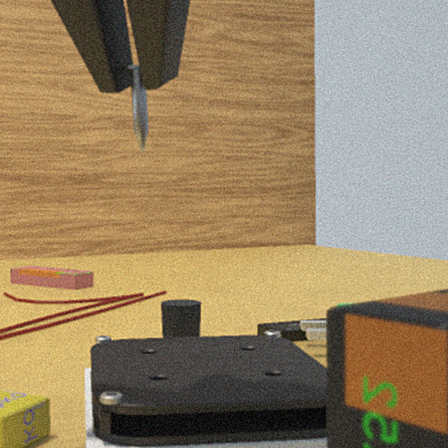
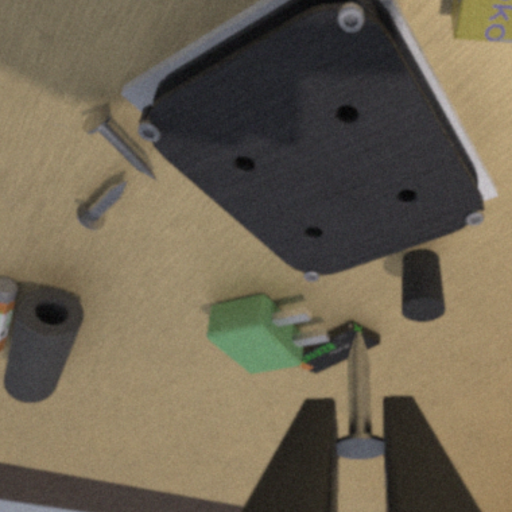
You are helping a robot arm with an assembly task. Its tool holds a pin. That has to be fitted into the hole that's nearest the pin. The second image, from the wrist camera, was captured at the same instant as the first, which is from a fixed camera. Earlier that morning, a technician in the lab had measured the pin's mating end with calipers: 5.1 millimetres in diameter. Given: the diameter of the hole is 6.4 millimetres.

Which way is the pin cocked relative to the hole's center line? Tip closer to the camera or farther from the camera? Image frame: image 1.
farther
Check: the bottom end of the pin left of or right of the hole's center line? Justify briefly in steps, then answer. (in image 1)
Tip at (142, 152), hole at (158, 377)
Gap along the axis ≈ 75.6 mm
Pushed straight in, it lands at (144, 377)
Its miss has a component of 14.2 px left
Scale that way ≈ 2.97 px/mm
Offset = 14.2 / 2.97 = 4.8 mm
Final answer: left
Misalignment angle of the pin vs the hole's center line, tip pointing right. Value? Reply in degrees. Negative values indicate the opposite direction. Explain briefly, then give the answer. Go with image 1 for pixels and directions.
Tip at (142, 152)
20 mm back along its center line: (139, 92)
If it were straight, that would be at (142, 92)
The difference has a component of 2.9 px left
At about 2.99 px/mm, that's 2.9 / 2.99 = 1.0 mm
Its back end leans asin(1.0 / 20) = 3° that way, so its tip points right
Final answer: 3
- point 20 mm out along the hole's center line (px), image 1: (158, 318)
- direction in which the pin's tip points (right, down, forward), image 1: [0.06, 1.00, 0.05]
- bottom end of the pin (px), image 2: (358, 332)
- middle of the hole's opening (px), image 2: (347, 115)
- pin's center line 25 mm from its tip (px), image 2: (360, 433)
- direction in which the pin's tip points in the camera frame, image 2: [-0.03, -0.84, 0.55]
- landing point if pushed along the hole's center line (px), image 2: (361, 110)
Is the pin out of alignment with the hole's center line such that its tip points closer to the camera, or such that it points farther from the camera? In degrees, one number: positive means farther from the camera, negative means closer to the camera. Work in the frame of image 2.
3
